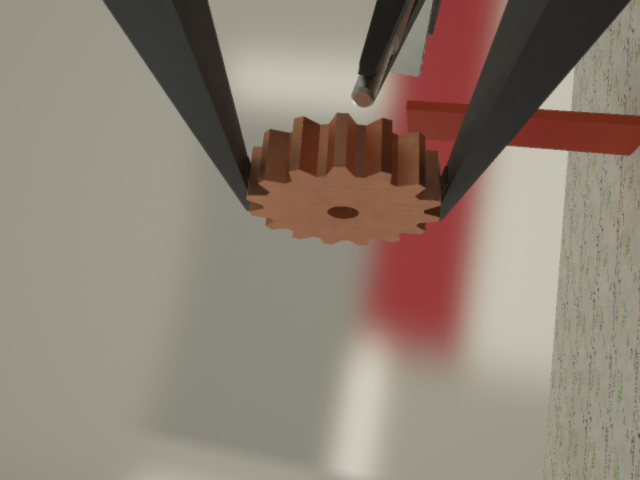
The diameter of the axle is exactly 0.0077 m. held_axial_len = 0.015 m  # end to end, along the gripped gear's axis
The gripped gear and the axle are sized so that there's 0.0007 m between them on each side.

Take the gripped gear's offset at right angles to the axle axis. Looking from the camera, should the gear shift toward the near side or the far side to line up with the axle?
Near side
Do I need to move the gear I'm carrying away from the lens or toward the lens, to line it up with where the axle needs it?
I need to move it toward the lens.
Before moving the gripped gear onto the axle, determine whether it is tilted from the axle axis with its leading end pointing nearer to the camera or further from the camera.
nearer
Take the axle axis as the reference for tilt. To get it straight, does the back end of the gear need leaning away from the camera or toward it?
Toward the camera
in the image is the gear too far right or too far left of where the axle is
too far right
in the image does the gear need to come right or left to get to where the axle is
left
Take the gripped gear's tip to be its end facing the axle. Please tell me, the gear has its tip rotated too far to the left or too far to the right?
Too far to the left.
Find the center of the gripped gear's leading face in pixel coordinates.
[345, 165]
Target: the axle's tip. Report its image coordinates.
[362, 99]
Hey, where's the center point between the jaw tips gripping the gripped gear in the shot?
[343, 209]
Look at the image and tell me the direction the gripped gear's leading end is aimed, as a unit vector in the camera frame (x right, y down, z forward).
[0.06, -0.93, 0.36]
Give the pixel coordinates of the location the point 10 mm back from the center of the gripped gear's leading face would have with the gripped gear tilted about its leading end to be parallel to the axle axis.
[337, 189]
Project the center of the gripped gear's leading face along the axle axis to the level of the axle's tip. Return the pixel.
[364, 113]
